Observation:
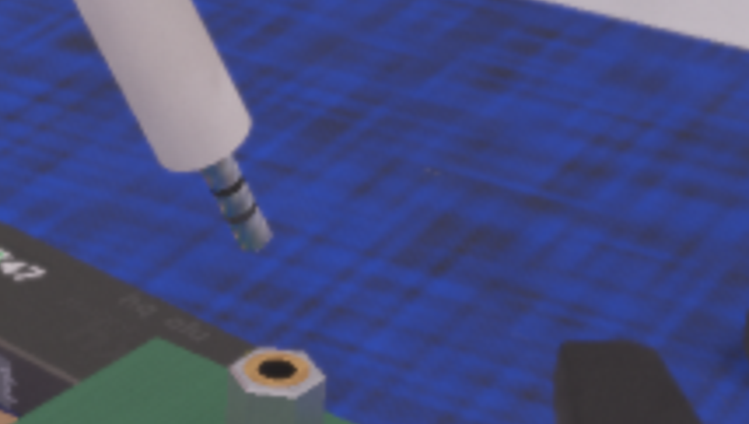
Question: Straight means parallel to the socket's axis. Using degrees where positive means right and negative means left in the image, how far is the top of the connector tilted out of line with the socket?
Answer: -24.1°

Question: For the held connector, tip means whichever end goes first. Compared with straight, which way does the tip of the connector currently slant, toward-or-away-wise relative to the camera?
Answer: Away from the camera

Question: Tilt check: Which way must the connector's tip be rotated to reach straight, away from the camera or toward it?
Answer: The tip must be rotated 9.4° toward the camera.

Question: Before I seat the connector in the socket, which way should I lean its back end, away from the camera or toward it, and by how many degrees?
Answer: Away from the camera, by 9.4 degrees.

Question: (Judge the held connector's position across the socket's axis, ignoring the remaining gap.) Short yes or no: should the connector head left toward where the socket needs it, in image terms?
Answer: No

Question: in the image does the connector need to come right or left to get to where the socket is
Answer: right
